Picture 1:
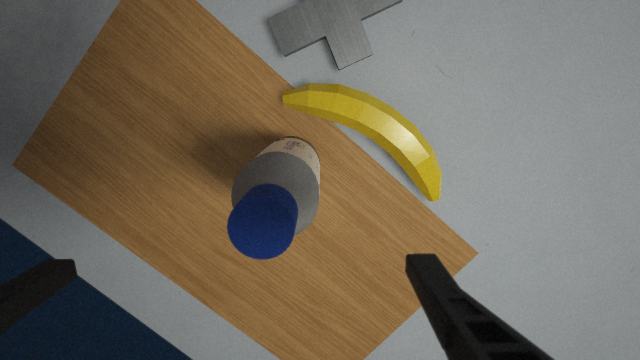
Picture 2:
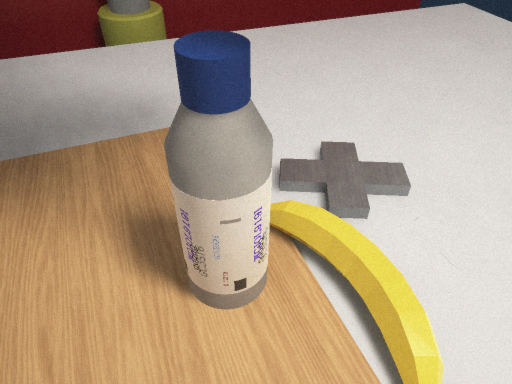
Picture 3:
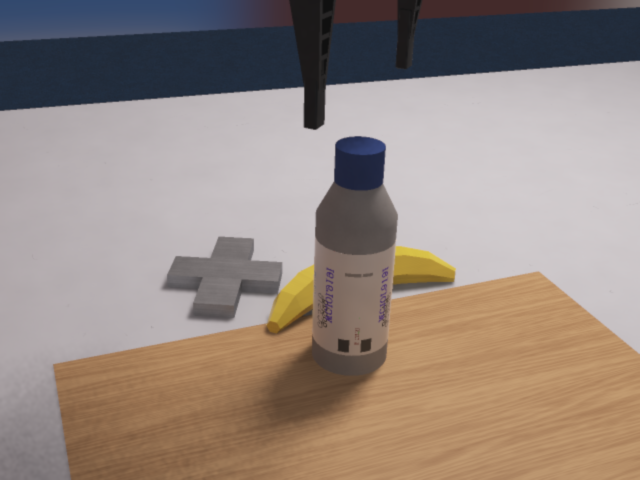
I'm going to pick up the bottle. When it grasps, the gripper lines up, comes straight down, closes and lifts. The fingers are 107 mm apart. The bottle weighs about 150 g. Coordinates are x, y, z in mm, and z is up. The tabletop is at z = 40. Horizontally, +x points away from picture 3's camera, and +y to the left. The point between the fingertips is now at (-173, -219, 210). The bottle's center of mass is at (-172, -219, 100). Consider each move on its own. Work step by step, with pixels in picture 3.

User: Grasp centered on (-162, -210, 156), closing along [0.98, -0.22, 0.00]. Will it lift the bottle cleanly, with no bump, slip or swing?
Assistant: Open fingertips: (321, 217) and (358, 144)
Their height above the table: 116 mm
Way in: clear.
The fingers overlap it by 24 mm from their tips.
They meet a corner or a slope.
That's too steep for friction to hold.
Answer: No

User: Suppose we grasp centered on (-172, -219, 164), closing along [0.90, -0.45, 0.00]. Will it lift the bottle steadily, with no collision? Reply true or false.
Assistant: Open fingertips: (316, 208) and (395, 141)
Their height above the table: 124 mm
Way in: clear.
The fingers overlap it by 16 mm from their tips.
Width at the pads: 27 mm
Once gripped, the pads press on it head-on.
Weight: about 150 g
Center of mass: (353, 270), 2 mm horizontally from the middle of where it's gripped
The pads can hold that.
Answer: true

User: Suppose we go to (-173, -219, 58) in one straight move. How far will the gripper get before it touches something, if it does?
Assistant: Path of the gripper's tip: (363, 93) to (350, 330)
Height above the table: 170 mm to 18 mm
After 134 mm, the body of the gripper hits the bottle at (352, 155).
Answer: About 134 mm
